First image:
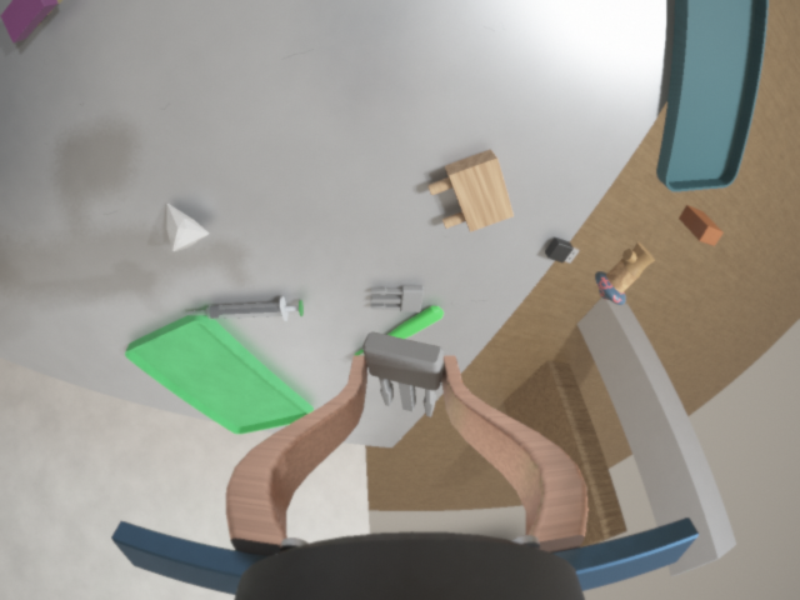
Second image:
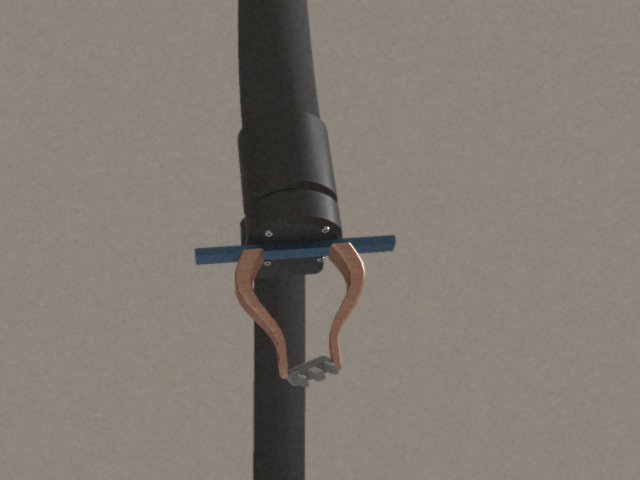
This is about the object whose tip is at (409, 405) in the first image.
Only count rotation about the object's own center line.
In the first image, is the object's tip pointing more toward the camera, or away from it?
away
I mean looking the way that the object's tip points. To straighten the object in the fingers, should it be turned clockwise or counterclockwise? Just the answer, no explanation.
counterclockwise
